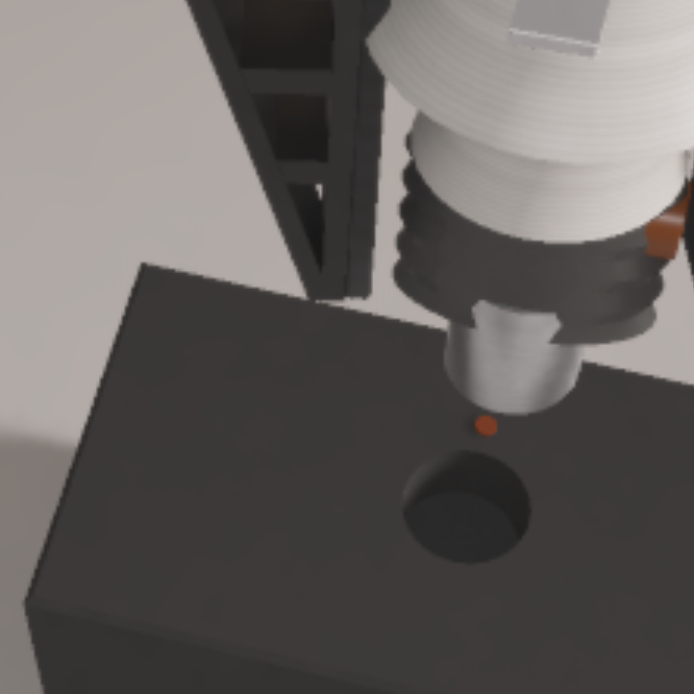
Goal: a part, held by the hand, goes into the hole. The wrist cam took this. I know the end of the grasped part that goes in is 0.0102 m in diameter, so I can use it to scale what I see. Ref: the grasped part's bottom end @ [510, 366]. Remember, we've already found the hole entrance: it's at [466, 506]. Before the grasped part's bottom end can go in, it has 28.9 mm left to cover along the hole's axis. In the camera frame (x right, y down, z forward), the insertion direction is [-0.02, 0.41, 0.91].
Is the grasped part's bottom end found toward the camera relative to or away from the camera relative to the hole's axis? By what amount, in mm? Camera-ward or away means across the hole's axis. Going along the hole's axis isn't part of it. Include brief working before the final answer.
Tip at [510, 366], hole at [466, 506]
Gap along the axis ≈ 28.9 mm
Pushed straight in, it lands at [467, 546]
Its miss has a component of 38.5 px toward the camera
Scale that way ≈ 9.72 px/mm
Offset = 38.5 / 9.72 = 4.0 mm
Final answer: toward, 4.0 mm
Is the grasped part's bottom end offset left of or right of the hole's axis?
right
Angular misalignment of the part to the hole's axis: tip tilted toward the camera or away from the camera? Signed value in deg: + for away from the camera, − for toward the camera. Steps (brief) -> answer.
Tip at [510, 366]
30 mm back along its center line: [568, 35]
If it were straight, that would be at [574, 94]
The difference has a component of 61.7 px away from the camera
At about 12.46 px/mm, that's 61.7 / 12.46 = 5.0 mm
Its upper end leans asin(5.0 / 30) = 10° that way, so its tip points toward the camera
Final answer: -10
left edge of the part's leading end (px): [447, 354]
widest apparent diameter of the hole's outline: 129 px
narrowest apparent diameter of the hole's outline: 111 px
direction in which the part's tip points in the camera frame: [-0.02, 0.56, 0.83]
